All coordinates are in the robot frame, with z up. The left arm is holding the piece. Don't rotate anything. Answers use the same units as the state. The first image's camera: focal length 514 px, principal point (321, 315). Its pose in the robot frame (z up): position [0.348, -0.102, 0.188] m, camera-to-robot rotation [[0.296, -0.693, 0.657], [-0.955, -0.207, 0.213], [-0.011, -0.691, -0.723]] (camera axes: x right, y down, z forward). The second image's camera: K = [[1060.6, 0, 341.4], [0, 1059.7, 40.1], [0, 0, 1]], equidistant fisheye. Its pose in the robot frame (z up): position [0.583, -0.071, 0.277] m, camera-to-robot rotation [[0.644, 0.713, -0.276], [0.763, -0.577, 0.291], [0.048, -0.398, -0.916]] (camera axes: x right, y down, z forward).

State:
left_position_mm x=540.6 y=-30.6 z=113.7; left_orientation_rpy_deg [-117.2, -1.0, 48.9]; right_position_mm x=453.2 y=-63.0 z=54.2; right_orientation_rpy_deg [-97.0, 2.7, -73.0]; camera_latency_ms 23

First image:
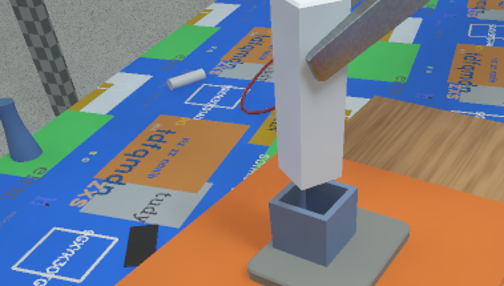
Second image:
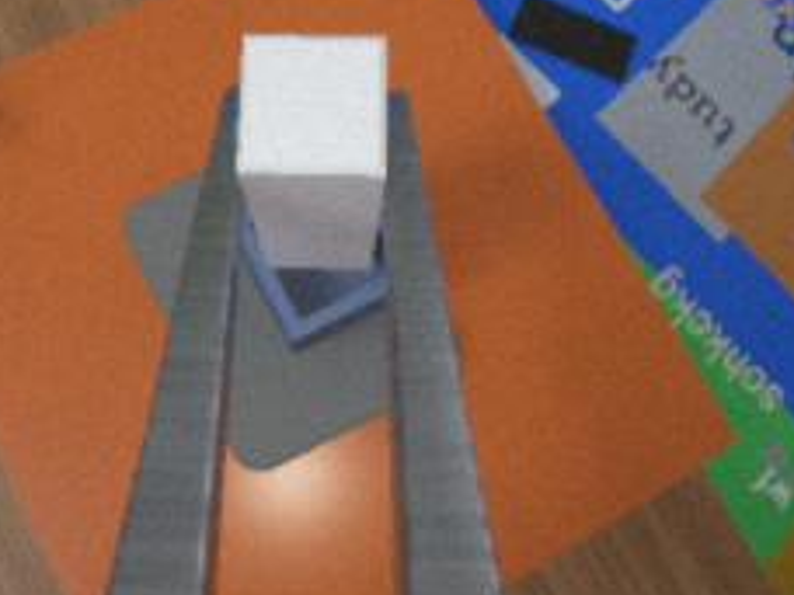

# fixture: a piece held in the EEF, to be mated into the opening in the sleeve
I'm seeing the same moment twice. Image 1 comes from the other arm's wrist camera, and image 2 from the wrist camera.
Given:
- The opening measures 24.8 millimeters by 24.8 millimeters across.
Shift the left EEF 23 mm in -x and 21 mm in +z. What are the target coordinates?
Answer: x=517.6 y=-30.6 z=134.7
